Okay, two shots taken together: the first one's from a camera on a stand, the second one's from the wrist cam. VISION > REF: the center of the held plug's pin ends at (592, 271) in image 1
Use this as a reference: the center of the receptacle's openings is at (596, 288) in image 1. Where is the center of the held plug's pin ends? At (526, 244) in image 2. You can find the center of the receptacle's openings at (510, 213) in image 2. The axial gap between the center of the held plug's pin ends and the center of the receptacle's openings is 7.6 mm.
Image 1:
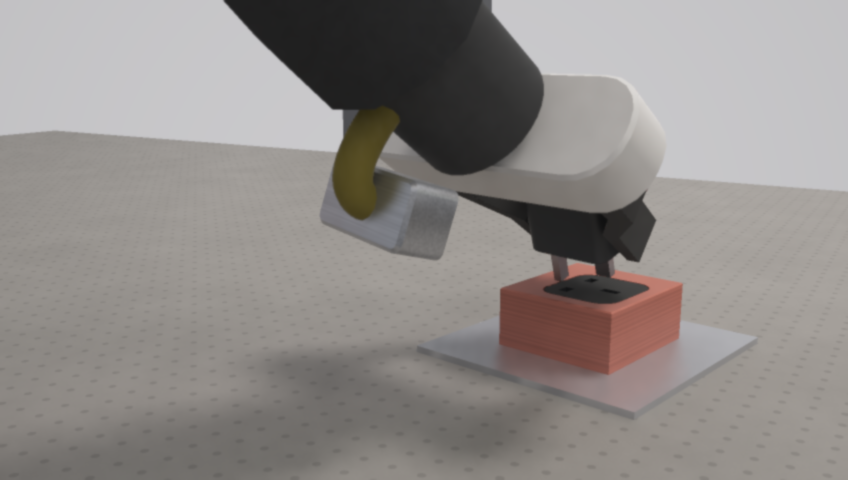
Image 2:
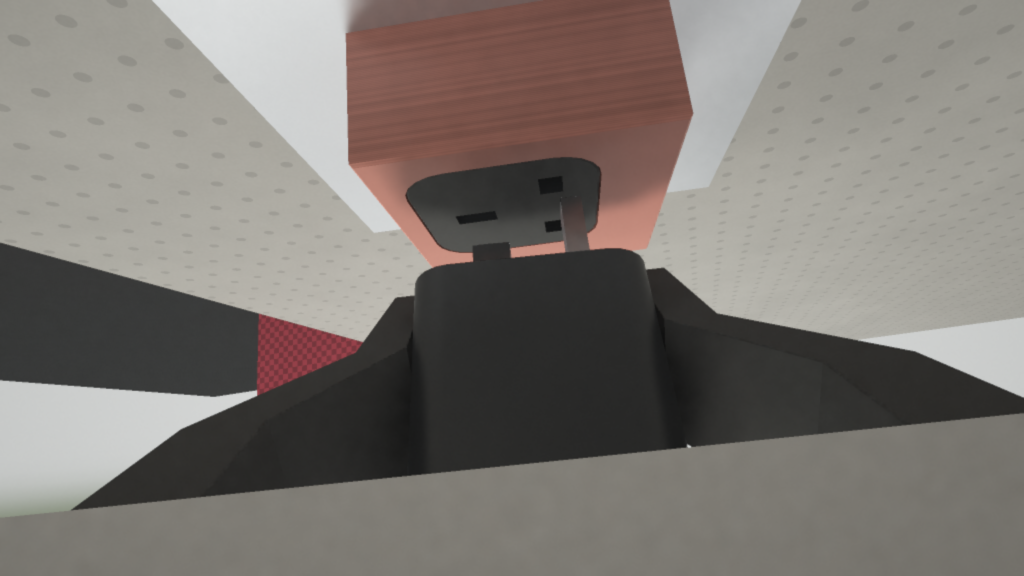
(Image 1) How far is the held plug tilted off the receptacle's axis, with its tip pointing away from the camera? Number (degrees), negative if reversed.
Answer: 15
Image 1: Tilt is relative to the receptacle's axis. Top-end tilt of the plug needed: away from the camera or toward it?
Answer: The top end needs tilting 15° away from the camera.
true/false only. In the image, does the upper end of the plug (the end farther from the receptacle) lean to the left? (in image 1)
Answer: true
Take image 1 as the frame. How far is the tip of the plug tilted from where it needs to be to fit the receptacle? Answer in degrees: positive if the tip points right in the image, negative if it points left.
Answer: +9°
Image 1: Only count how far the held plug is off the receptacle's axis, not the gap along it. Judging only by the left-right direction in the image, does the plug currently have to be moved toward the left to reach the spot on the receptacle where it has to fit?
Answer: No
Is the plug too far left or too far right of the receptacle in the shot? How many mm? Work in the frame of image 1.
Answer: Left, 2.3 mm
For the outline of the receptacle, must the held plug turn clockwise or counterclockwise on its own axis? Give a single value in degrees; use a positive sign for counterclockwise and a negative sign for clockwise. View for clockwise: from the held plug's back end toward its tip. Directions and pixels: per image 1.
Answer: 3
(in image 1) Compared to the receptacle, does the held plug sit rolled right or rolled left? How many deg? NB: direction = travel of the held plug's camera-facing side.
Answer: 3 degrees left
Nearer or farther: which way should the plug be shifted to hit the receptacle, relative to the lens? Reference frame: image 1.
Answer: Nearer
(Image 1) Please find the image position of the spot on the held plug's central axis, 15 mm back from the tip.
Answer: (588, 243)
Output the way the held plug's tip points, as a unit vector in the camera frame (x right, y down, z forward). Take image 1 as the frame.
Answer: [0.20, 0.88, 0.42]
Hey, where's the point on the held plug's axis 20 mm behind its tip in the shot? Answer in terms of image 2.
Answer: (533, 324)
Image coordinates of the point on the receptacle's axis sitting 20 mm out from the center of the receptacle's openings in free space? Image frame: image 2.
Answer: (519, 300)
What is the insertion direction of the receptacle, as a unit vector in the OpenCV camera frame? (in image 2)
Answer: [-0.10, -0.96, 0.28]
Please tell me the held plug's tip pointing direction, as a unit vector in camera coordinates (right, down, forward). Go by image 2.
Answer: [-0.06, -0.83, 0.55]
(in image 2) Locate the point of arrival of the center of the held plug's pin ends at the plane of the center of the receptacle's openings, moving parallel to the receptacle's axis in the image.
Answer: (522, 211)
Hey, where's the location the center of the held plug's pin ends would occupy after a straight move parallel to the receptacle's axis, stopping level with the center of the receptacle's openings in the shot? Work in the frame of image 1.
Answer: (591, 287)
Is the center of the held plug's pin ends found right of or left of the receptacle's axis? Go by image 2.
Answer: Right
